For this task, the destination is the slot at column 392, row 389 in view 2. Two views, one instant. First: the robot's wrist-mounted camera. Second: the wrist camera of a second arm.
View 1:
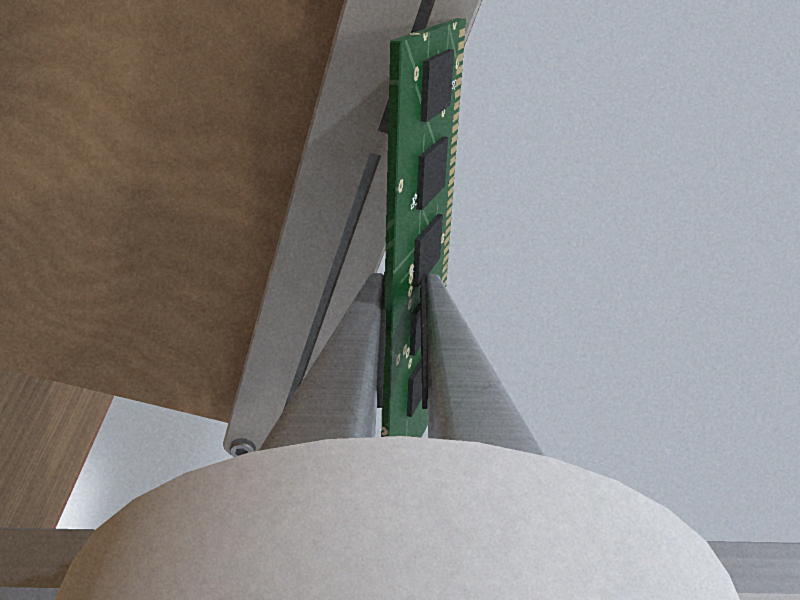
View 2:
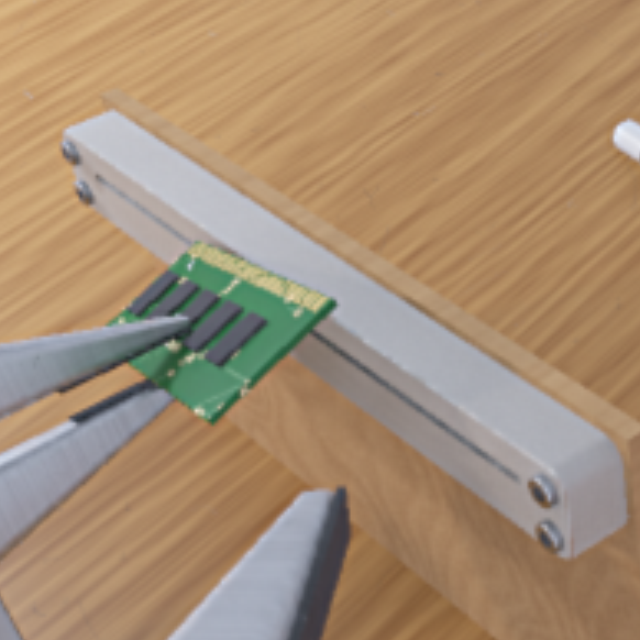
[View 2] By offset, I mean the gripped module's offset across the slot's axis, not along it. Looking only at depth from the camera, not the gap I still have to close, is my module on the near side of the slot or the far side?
It's on the far side.

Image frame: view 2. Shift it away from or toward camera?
Toward

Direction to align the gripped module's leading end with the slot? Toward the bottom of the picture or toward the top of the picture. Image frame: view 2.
Down

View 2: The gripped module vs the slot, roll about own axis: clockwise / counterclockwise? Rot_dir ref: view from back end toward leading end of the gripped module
Counterclockwise

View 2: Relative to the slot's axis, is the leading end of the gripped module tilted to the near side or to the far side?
Near side

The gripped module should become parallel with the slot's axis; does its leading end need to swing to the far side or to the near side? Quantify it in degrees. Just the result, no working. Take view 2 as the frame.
13° to the far side

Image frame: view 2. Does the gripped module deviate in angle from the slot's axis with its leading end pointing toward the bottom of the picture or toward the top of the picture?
Up

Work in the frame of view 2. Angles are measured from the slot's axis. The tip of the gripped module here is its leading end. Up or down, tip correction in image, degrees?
Down 16°
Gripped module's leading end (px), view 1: x=446, y=241
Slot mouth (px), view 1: x=320, y=314
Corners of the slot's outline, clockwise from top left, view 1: x=368, y=158, x=379, y=161, x=285, y=430, x=276, y=428
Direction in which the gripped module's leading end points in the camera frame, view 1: [0.34, -0.44, 0.83]
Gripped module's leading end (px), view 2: x=261, y=269
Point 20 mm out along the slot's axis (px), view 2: x=310, y=434
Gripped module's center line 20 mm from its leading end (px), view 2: x=190, y=336
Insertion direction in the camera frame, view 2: [0.74, -0.49, 0.46]
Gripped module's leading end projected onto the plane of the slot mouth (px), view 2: x=290, y=255
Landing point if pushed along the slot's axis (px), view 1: x=444, y=224

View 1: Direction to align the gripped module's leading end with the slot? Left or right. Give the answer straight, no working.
Left
